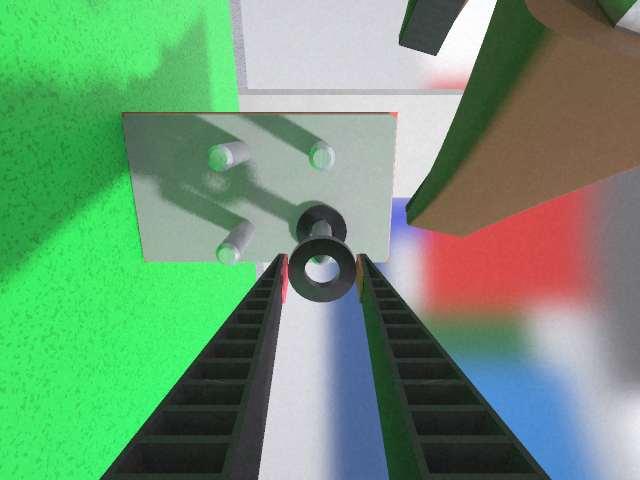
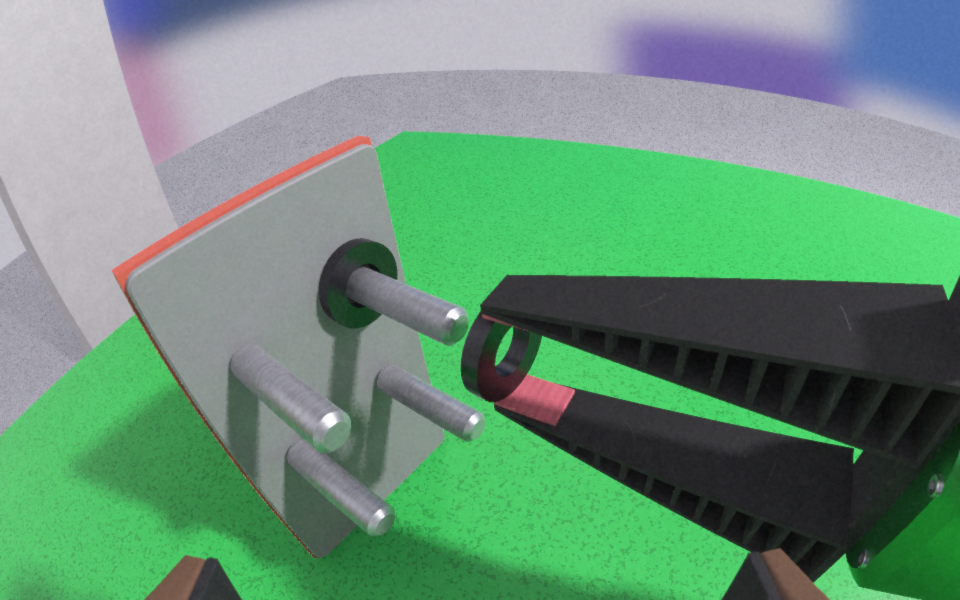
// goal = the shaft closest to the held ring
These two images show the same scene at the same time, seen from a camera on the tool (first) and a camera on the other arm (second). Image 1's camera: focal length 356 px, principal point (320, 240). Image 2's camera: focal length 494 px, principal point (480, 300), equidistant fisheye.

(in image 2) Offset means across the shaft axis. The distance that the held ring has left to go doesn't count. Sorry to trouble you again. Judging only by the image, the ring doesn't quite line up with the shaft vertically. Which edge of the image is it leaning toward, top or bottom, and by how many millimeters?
Top, 0.6 mm
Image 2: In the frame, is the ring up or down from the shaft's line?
It's up from the line in the frame.
